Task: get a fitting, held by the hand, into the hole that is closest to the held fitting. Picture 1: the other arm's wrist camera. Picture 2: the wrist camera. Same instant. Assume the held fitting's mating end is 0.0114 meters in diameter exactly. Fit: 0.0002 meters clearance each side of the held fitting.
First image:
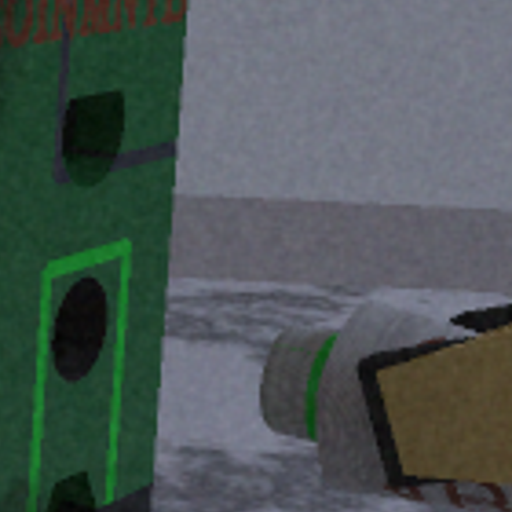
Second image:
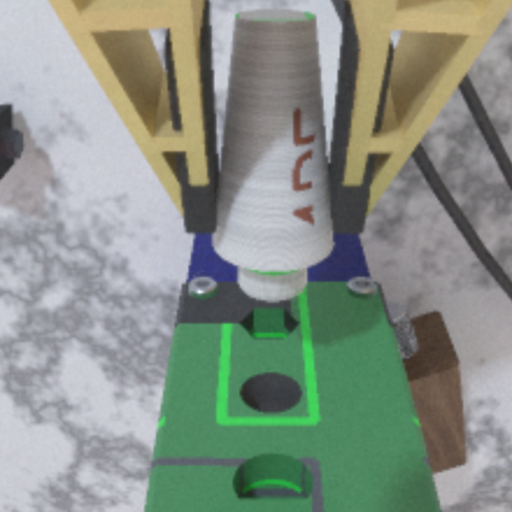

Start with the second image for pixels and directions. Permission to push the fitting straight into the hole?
Yes. It's lined up and straight, so slide it straight in.
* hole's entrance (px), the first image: x=80, y=329
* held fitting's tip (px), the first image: x=284, y=377
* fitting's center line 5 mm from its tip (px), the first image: x=329, y=388
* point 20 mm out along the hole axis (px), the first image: x=247, y=368
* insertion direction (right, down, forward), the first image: [-0.77, -0.13, 0.62]
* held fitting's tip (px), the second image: x=272, y=283
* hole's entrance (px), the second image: x=271, y=392
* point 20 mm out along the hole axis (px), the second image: x=272, y=303
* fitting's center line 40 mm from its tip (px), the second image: x=275, y=43
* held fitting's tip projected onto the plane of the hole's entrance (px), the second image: x=271, y=392
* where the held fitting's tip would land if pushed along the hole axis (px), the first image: x=80, y=329
